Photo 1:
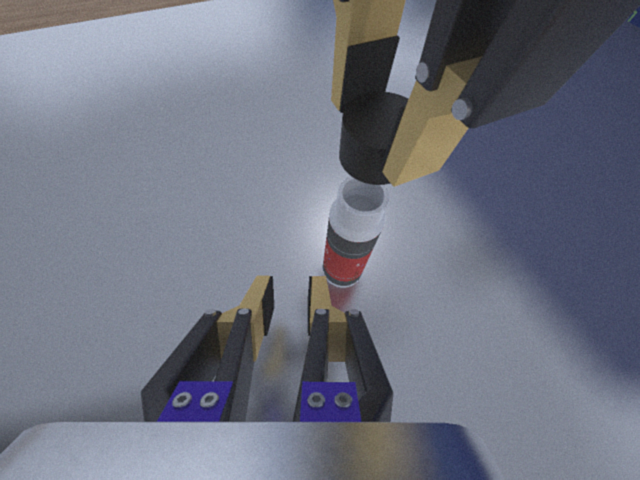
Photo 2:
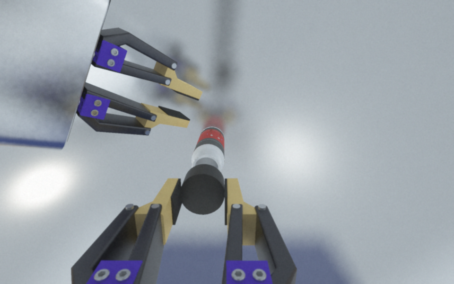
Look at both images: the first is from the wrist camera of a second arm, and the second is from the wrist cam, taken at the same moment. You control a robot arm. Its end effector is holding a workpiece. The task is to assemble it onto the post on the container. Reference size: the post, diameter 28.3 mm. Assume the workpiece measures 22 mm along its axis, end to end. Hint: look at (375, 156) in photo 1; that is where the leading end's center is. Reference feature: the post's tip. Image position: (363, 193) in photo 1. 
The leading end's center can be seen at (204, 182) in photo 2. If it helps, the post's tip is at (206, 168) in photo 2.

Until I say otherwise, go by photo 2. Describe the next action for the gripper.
Swing the workpiece's tail end 2° away from the viewer, pivoting on its leading end. Move the workpiece 0.6 mm to the left and 0.9 mm toward the viewer. Then guide it straight on.

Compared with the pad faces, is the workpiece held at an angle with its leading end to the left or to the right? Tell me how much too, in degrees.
1° left
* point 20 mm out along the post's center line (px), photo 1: (370, 169)
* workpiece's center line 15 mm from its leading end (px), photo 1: (381, 131)
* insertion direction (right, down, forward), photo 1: [-0.04, 0.48, 0.87]
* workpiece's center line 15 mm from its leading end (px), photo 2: (203, 190)
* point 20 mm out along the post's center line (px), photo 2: (204, 177)
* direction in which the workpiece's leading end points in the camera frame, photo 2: [-0.01, -0.26, 0.97]
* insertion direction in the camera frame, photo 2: [0.00, -0.29, 0.96]
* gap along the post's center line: 28.0 mm
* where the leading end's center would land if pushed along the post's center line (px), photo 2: (206, 169)
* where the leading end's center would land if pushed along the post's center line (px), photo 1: (364, 192)

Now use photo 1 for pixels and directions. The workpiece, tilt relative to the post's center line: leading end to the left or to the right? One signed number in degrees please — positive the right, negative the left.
+2
